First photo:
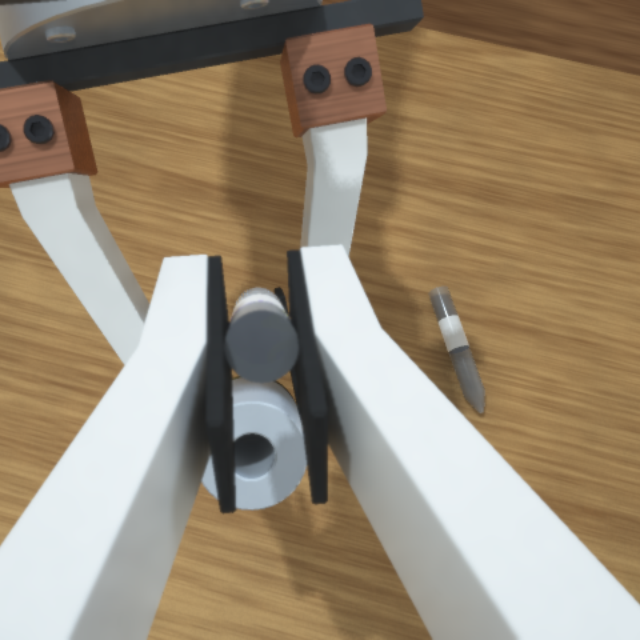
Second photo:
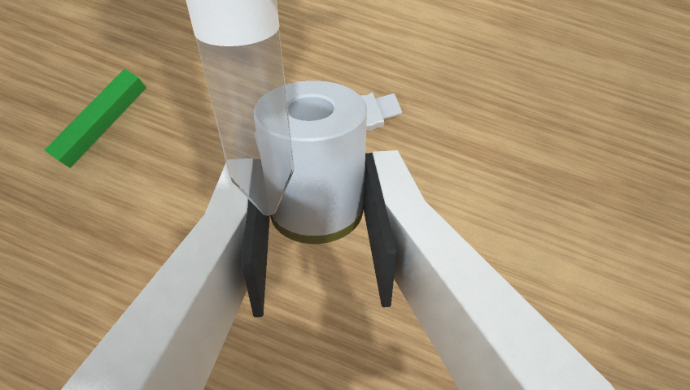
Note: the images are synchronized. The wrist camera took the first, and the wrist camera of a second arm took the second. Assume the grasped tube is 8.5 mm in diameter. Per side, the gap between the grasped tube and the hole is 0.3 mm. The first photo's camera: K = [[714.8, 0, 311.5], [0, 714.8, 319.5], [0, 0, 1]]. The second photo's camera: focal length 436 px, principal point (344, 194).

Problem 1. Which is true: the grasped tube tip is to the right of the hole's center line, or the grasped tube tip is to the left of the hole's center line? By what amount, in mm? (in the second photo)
left, 8.5 mm

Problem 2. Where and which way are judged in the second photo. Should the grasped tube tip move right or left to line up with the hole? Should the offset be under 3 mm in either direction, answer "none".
right

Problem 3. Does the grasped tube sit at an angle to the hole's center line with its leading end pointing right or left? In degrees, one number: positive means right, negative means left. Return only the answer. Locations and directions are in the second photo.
0

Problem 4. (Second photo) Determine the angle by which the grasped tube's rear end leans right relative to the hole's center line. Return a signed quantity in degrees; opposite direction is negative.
0

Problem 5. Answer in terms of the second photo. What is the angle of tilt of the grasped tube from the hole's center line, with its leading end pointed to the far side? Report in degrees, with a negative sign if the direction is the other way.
1

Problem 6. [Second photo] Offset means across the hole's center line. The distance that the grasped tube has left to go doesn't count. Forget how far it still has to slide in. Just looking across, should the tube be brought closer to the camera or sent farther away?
farther away
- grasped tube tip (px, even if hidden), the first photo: (257, 307)
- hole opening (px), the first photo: (251, 456)
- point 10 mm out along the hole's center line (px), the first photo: (251, 473)
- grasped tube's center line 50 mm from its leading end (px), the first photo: (261, 342)
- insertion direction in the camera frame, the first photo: [-0.08, -0.12, 0.99]
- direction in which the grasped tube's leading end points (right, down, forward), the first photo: [-0.08, -0.10, 0.99]
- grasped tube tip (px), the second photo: (268, 210)
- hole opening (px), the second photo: (310, 106)
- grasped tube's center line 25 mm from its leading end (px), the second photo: (239, 43)
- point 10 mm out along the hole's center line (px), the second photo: (307, 57)
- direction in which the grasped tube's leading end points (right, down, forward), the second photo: [0.00, 0.73, 0.68]
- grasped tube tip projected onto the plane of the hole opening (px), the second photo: (269, 211)
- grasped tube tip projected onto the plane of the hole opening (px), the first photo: (257, 307)
